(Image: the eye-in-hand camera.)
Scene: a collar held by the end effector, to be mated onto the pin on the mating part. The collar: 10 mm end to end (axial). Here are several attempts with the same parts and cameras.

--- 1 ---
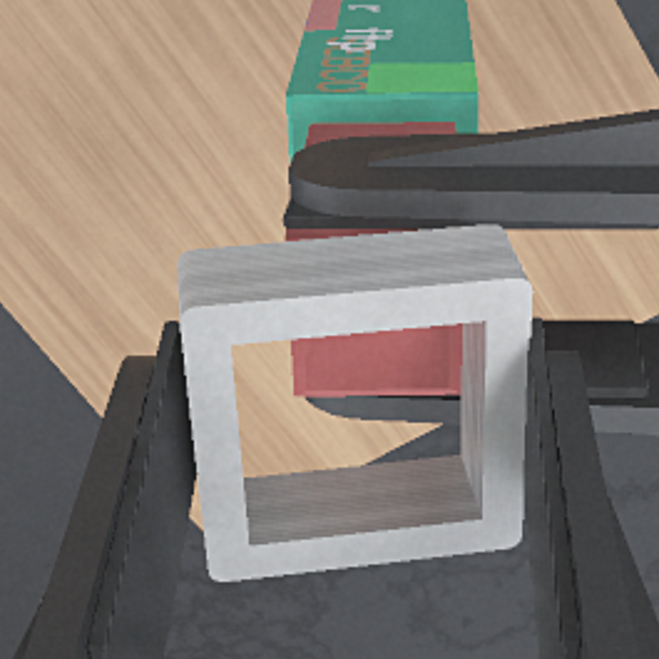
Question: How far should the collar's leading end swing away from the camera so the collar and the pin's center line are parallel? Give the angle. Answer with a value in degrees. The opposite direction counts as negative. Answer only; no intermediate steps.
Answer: 4
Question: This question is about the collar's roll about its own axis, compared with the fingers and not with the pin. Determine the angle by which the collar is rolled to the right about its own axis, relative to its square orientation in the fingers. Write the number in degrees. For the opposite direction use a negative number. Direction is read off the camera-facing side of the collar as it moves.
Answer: 0
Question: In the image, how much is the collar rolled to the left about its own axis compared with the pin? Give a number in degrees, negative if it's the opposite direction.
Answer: 0
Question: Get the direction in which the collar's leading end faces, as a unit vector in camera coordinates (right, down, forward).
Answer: [-0.17, -0.53, 0.83]

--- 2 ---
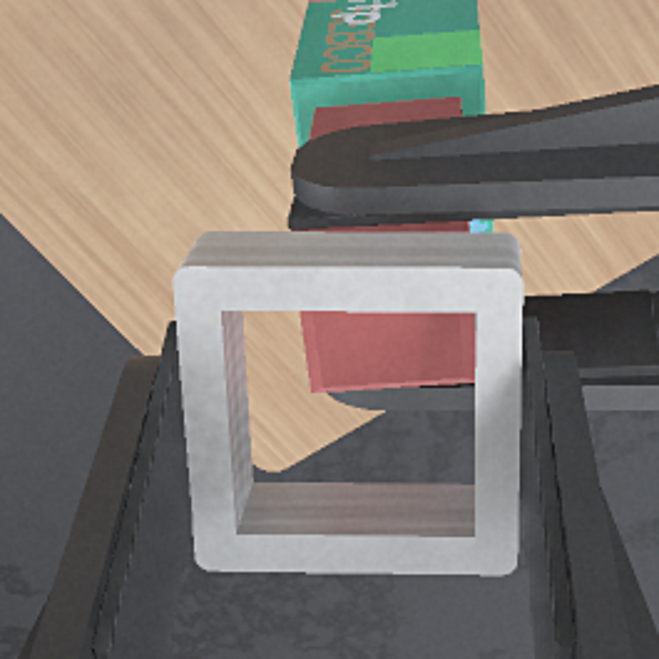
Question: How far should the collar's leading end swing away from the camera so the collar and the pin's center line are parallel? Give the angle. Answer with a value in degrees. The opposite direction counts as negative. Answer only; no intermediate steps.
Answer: -9
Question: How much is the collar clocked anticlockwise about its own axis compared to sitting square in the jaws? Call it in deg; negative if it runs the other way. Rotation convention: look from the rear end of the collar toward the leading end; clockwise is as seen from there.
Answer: 0
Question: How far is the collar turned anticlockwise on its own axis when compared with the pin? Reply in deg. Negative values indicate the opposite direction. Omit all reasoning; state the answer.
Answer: -4
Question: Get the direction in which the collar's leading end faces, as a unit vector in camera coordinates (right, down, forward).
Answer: [0.04, -0.38, 0.92]

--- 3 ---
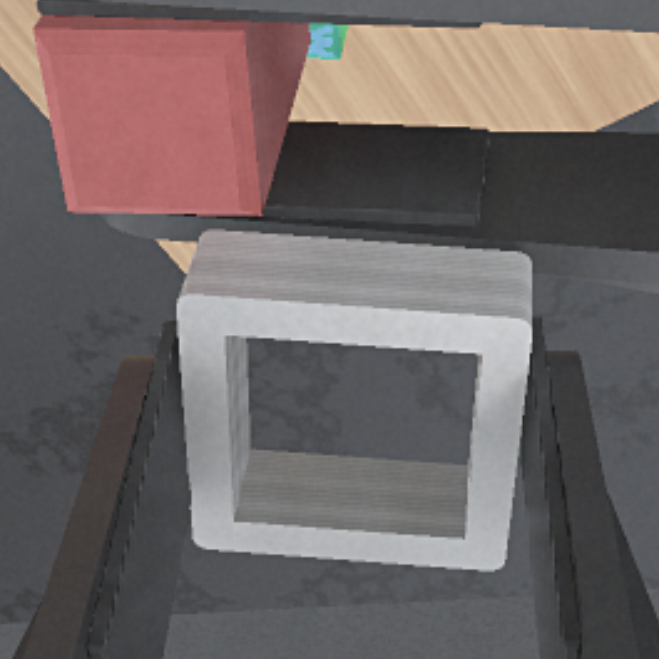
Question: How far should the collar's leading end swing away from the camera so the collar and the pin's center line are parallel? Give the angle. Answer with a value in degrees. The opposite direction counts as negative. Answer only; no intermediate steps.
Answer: 0
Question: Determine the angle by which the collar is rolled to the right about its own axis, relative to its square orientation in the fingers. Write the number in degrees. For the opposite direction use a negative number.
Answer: 3
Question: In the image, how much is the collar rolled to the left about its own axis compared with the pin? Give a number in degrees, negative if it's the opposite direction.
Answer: -3
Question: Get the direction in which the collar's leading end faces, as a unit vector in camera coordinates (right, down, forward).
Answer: [0.06, -0.61, 0.79]

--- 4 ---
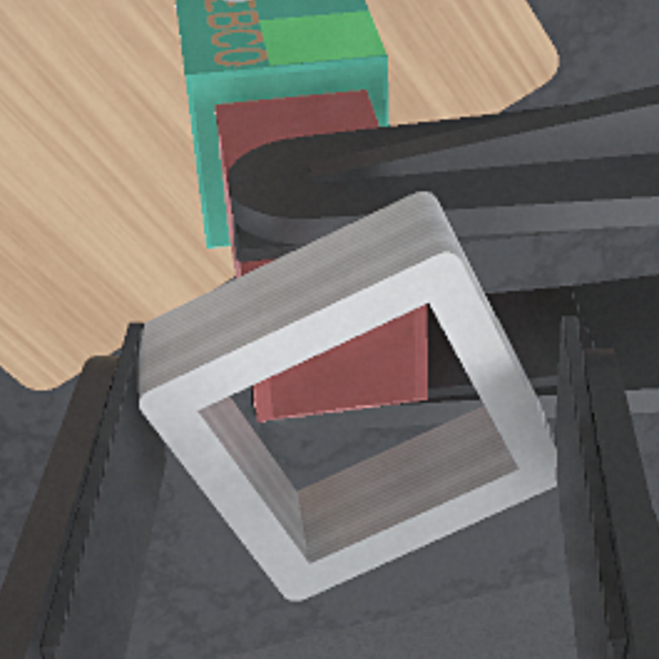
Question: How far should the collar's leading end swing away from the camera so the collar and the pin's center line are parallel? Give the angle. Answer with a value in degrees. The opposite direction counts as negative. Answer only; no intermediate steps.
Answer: 0
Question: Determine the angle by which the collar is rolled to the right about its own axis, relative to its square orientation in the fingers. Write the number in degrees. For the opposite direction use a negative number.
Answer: -23
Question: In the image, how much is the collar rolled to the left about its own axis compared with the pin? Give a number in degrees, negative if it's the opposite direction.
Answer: 23
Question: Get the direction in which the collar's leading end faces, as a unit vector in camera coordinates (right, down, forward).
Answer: [-0.19, -0.59, 0.78]

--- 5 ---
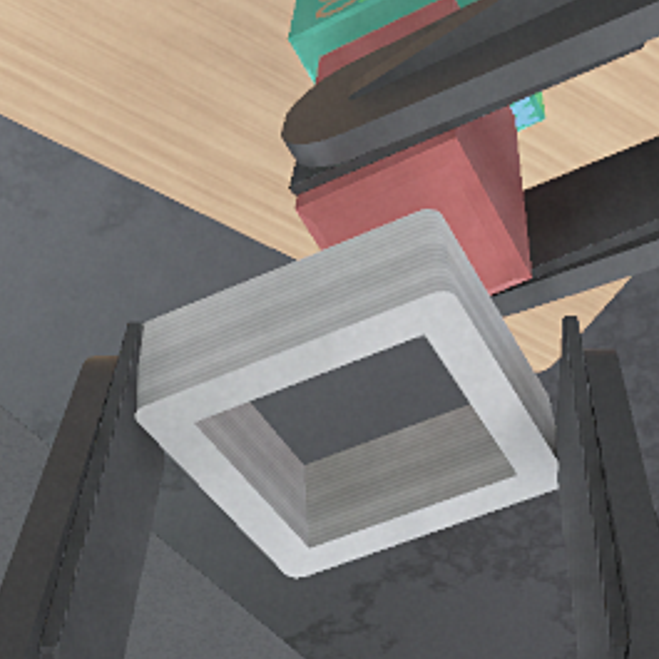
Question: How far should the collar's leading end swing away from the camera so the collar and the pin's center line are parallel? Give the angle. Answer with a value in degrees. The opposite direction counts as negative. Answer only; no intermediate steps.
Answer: 11
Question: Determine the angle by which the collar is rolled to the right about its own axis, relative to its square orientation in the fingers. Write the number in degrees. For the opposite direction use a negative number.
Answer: -23
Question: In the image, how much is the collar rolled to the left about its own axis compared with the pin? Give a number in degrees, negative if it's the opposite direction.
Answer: -2
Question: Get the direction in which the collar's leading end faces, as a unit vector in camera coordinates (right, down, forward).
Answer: [-0.11, -0.73, 0.68]

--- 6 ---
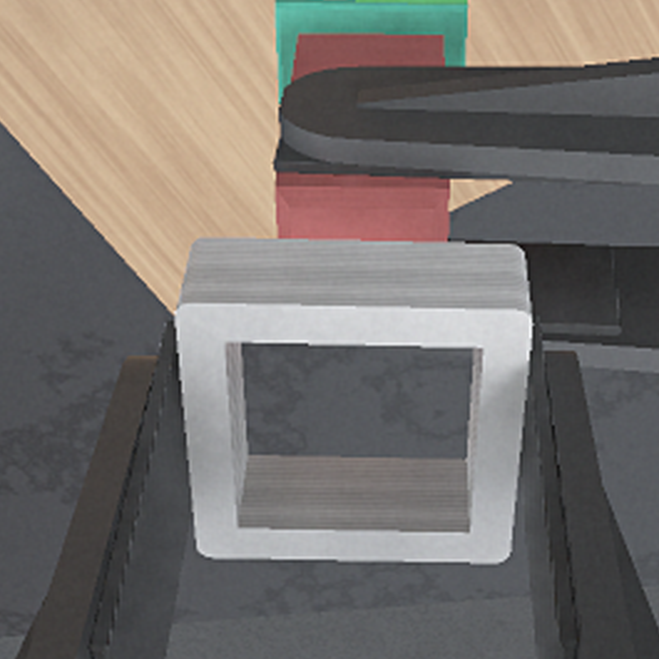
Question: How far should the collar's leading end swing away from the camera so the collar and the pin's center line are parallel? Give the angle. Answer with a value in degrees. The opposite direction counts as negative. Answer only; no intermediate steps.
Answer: 0
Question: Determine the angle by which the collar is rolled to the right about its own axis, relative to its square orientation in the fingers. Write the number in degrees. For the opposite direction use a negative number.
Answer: 2
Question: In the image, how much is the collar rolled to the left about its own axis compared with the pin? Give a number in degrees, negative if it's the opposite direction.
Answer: -1
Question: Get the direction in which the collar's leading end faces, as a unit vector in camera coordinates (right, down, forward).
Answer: [0.00, -0.61, 0.79]
